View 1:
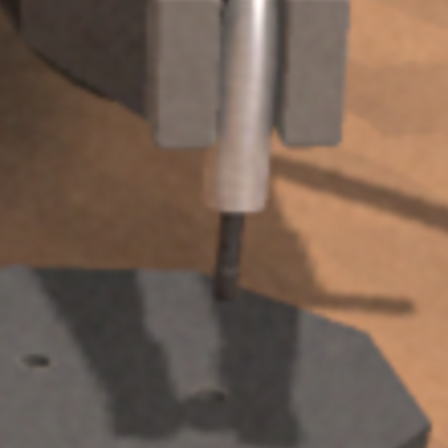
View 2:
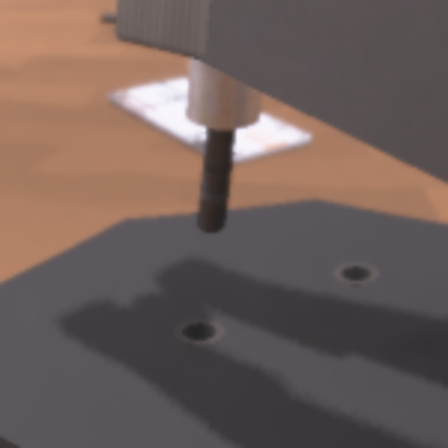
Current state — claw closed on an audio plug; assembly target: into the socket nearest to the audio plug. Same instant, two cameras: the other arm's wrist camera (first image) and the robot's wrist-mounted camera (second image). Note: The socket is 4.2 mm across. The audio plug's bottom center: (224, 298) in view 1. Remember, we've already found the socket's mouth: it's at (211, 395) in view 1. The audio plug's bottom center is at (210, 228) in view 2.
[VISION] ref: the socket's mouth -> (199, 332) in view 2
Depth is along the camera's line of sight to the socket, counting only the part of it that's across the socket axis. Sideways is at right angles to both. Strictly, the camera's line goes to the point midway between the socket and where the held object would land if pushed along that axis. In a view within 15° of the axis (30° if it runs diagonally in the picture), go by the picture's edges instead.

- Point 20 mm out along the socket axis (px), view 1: (231, 265)
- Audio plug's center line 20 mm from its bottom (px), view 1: (237, 160)
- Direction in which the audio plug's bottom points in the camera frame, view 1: [-0.06, 0.92, 0.40]
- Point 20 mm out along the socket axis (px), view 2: (207, 185)
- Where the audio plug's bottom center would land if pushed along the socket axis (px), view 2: (204, 333)
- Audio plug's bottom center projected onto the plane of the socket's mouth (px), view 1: (210, 392)

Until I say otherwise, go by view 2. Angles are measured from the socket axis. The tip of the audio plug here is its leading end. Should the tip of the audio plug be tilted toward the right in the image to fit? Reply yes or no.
yes

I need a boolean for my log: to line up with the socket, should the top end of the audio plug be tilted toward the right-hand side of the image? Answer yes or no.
no

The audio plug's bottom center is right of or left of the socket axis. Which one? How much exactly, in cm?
0.1 cm right

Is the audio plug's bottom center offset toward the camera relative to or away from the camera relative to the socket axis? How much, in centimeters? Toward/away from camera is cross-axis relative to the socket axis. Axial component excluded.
0.0 cm

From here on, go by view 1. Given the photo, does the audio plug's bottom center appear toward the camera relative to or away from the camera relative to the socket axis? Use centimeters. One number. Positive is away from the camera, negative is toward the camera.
0.1
